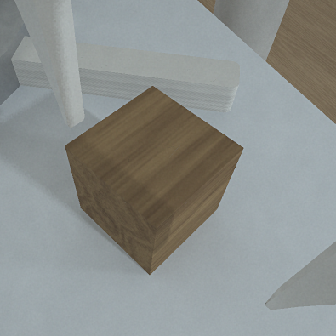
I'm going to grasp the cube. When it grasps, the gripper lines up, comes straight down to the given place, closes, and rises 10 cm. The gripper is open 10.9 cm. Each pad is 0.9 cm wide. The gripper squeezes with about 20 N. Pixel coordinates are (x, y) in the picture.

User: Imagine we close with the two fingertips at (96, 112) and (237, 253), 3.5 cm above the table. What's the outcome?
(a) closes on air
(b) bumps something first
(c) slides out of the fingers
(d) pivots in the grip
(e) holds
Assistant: e
